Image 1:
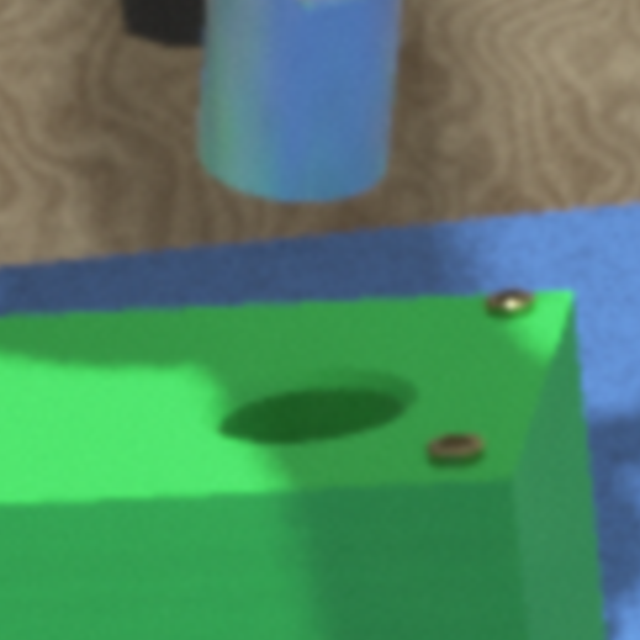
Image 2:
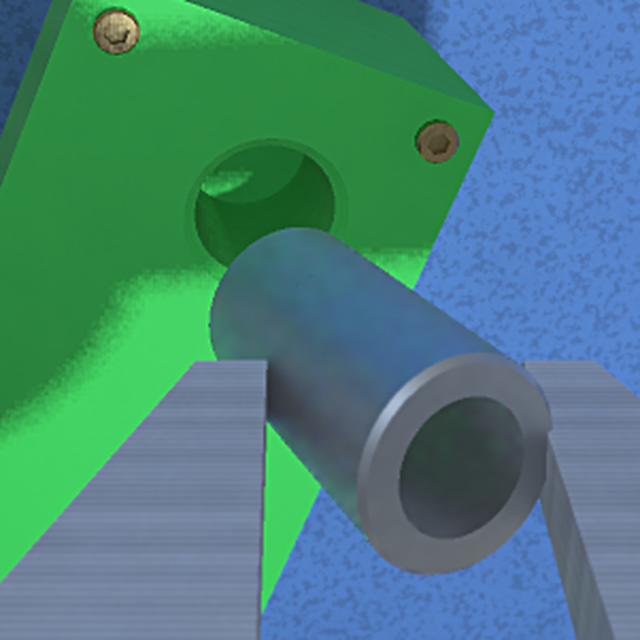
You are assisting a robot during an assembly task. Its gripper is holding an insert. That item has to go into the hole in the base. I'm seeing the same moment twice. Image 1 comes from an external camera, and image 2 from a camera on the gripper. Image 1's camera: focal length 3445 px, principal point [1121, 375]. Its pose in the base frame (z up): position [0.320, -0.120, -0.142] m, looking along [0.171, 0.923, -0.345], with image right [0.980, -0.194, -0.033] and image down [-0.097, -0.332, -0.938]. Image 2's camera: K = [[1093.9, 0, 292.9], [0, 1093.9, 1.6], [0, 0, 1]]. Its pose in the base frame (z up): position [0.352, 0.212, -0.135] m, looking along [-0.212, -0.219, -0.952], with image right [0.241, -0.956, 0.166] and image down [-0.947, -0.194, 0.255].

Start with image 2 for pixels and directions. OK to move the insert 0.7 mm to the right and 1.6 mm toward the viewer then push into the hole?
No. That move goes the wrong way. Tilt the insert's back end 16° to the left and 3° away from the viewer, pivoting on its tip. Shift the insert 0.7 mm to the right and 1.6 mm away from the viewer. Then guide it straight in.

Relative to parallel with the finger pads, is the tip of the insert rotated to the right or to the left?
left

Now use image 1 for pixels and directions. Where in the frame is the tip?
[292, 155]

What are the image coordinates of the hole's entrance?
[309, 405]

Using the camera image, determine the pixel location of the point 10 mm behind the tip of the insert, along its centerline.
[300, 55]

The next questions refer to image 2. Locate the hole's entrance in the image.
[267, 216]

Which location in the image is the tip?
[290, 311]

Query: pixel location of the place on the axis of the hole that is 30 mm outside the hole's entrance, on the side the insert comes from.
[315, 364]

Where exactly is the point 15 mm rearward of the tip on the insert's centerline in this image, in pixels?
[363, 378]

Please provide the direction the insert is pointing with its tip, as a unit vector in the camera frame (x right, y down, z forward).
[-0.41, -0.11, 0.90]

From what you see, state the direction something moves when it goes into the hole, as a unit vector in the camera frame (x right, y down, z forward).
[-0.17, -0.26, 0.95]

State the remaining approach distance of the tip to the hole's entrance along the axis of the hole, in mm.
23.0 mm

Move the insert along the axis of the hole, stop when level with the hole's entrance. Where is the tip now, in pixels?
[257, 206]

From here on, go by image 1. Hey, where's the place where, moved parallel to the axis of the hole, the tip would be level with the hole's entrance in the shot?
[322, 398]
